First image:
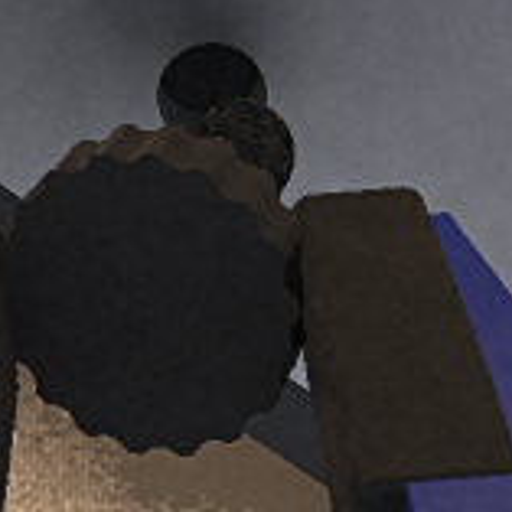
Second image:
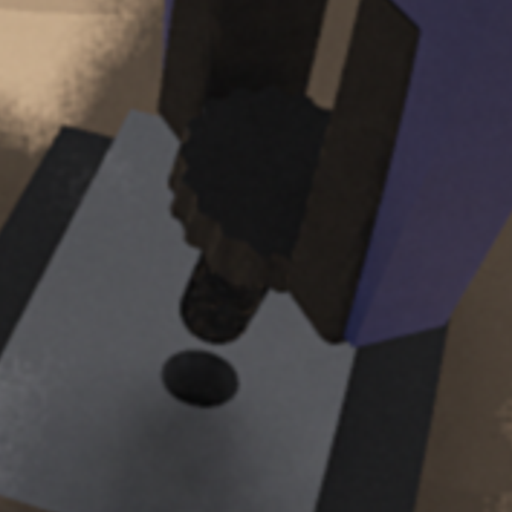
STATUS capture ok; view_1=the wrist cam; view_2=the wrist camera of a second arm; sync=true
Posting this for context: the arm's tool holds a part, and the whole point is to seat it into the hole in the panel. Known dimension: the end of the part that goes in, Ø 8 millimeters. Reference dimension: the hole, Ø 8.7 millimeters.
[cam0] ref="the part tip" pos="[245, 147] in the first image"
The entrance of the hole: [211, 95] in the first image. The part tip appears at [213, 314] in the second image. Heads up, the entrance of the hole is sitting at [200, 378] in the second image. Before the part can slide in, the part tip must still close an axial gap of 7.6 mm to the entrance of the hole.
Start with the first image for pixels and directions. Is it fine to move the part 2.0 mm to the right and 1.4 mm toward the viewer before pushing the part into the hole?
No. That move goes the wrong way. Swing the part's rear end 16° to the right and 4° away from the viewer, pivoting on its tip. Shift the part 2.0 mm to the left and 1.4 mm toward the viewer. Then slide it straight in.
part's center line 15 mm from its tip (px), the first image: [194, 226]
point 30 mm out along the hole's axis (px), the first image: [233, 271]
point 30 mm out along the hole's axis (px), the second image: [248, 164]
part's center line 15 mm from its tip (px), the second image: [249, 241]
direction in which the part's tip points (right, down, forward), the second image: [-0.10, 0.36, 0.93]
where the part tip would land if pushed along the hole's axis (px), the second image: [202, 362]
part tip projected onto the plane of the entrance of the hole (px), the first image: [239, 109]
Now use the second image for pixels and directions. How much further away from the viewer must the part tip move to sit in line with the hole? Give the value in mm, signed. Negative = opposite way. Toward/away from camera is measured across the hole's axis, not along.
-2.4
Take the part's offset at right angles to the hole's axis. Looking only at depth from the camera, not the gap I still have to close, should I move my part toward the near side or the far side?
Toward the near side.
